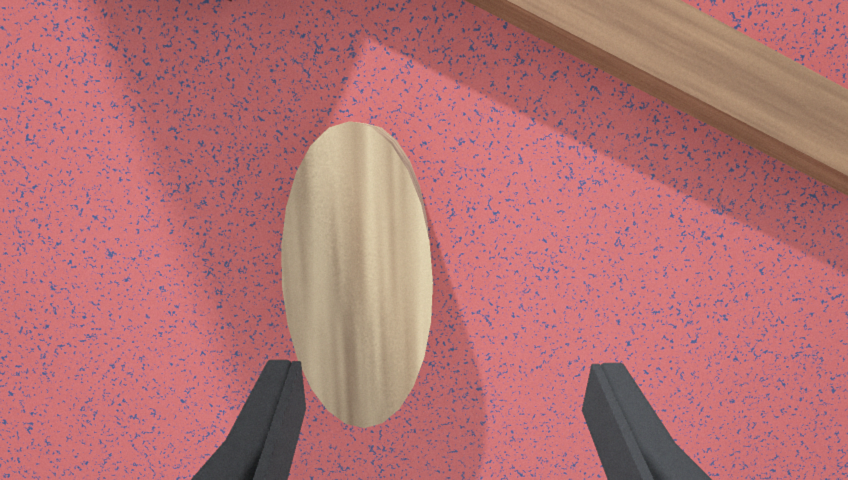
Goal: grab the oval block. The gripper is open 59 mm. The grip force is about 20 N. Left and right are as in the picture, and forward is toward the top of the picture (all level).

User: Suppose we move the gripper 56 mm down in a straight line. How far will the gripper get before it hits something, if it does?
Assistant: About 41 mm
